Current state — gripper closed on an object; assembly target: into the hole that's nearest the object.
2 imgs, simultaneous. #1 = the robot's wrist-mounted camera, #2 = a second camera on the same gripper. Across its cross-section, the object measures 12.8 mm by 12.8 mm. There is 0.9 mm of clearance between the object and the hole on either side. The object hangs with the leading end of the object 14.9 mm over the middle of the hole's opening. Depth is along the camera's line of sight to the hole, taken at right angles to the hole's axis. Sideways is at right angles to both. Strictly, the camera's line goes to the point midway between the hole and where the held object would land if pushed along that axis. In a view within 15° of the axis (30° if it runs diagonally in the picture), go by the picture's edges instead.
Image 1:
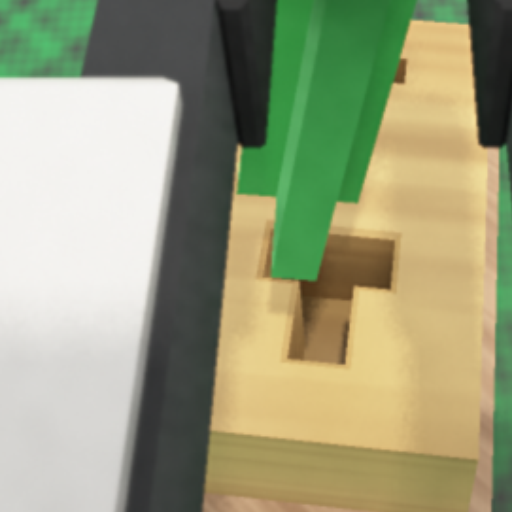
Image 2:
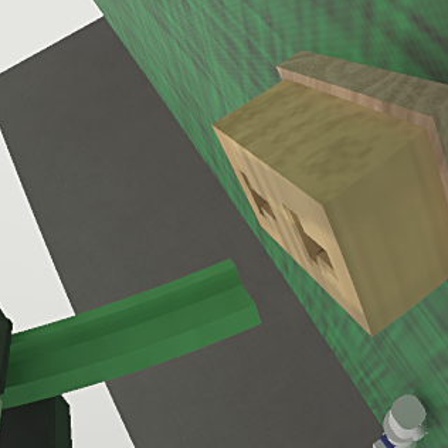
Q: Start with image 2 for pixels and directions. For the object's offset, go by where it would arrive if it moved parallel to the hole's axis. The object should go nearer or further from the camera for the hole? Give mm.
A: Nearer, 2.3 mm.
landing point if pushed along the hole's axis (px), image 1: (302, 283)
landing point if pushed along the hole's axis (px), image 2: (314, 256)
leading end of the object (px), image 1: (296, 219)

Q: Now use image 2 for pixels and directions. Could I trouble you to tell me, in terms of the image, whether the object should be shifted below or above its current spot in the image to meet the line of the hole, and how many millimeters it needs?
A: Above, 1.5 mm
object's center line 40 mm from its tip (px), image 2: (45, 369)
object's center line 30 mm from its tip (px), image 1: (335, 44)
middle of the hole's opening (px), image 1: (324, 292)

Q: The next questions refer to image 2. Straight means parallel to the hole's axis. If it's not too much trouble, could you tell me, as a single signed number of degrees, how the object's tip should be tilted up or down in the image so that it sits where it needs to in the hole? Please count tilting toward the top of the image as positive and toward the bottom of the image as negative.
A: +8°

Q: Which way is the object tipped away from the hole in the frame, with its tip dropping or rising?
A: dropping
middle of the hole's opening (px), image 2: (312, 248)
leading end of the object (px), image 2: (247, 298)
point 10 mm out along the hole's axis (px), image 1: (321, 251)

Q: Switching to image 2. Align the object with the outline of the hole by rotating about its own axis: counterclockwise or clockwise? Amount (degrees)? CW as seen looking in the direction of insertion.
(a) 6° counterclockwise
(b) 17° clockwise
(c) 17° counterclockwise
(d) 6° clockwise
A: d
